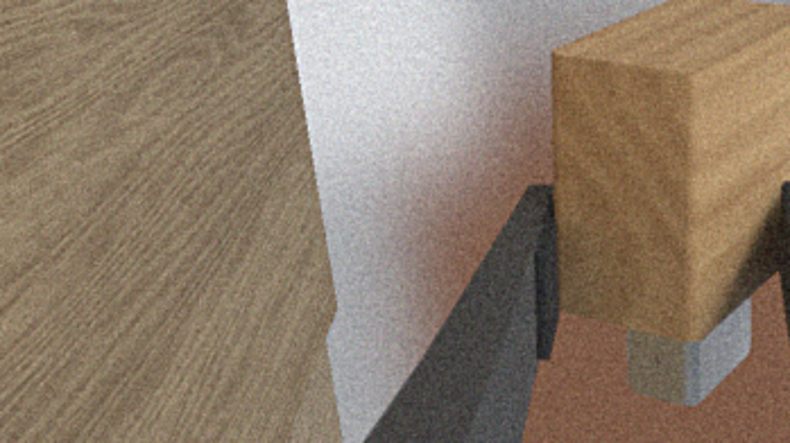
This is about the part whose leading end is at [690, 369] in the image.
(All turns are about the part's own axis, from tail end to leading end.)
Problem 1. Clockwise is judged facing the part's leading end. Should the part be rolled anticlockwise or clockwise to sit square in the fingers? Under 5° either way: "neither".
clockwise

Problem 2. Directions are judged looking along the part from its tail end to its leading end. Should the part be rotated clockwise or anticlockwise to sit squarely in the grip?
anticlockwise
